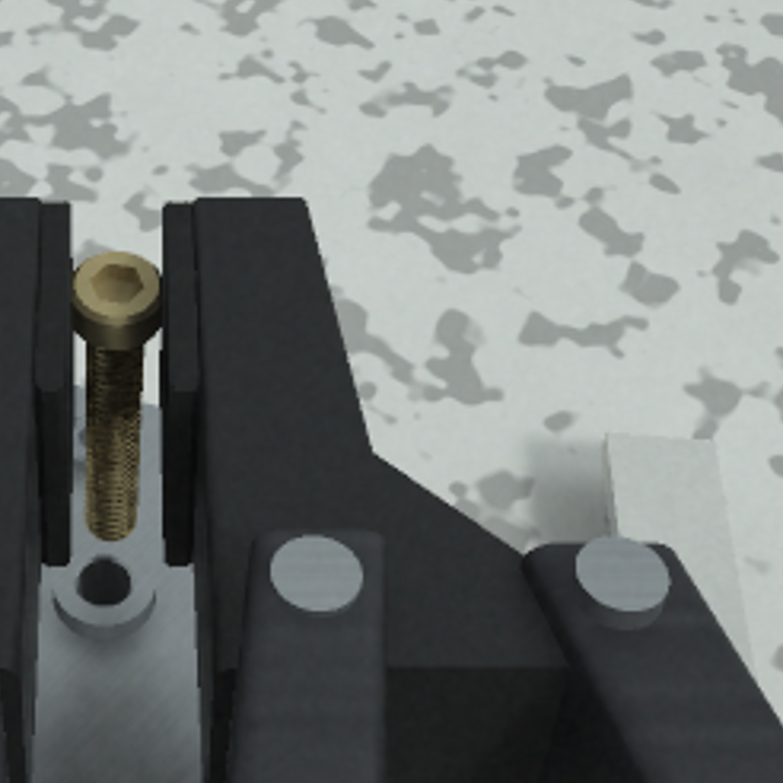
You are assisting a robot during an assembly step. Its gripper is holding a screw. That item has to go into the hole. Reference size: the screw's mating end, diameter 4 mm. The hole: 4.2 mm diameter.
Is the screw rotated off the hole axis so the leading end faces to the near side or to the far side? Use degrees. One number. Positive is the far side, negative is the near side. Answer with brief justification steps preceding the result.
Leading end at [110, 520]
20 mm back along its center line: [115, 360]
If it were straight, that would be at [112, 345]
The difference has a component of 14.2 px to the near side
At about 11.25 px/mm, that's 14.2 / 11.25 = 1.3 mm
Its back end leans asin(1.3 / 20) = 4° that way, so its leading end points to the far side
Final answer: 4

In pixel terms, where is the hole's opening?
[104, 580]

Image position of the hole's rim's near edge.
[104, 603]

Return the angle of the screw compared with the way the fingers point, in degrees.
83

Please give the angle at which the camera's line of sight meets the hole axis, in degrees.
34

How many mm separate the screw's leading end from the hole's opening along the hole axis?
7.9 mm

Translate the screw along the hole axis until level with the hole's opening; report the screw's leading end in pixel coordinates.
[110, 580]

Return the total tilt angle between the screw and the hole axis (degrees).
4
